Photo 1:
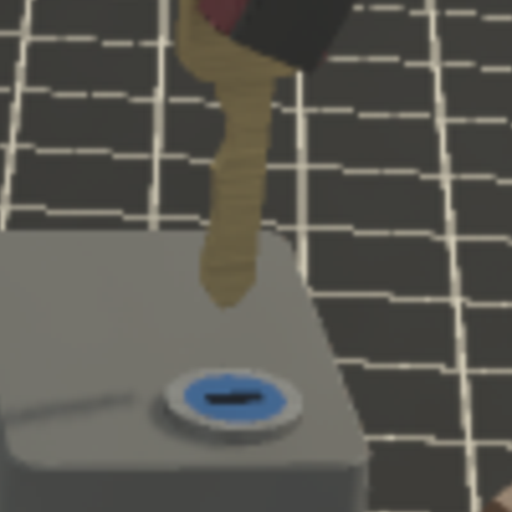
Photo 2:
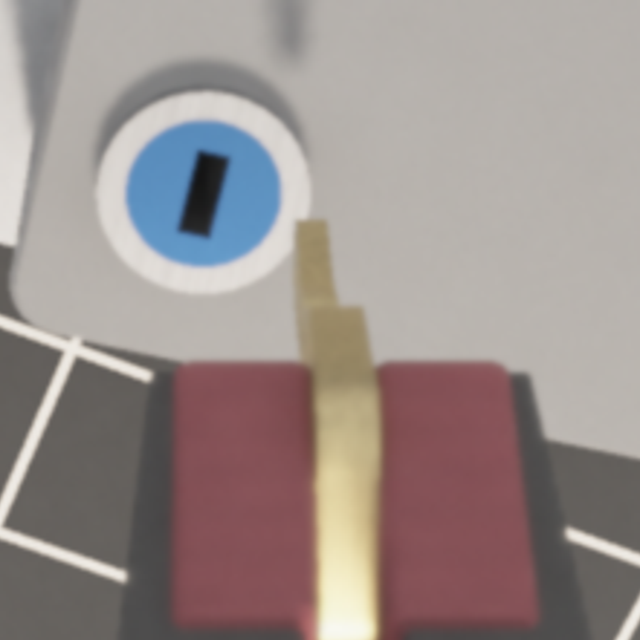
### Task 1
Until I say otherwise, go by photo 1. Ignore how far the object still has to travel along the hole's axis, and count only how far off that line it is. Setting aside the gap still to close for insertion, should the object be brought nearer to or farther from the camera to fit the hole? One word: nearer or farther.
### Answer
nearer

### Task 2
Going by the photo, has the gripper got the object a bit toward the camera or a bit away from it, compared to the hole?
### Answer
A bit away from the camera, 7.7 mm.

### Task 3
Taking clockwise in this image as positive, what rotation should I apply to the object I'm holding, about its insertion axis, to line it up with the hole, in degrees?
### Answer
+14°

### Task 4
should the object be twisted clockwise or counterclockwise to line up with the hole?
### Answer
clockwise

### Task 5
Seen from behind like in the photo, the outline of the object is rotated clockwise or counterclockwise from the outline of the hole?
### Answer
counterclockwise

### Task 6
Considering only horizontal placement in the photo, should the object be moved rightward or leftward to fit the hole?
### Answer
It should be moved rightward.

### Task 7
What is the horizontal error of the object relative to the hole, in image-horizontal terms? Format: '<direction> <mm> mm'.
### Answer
left 2.3 mm
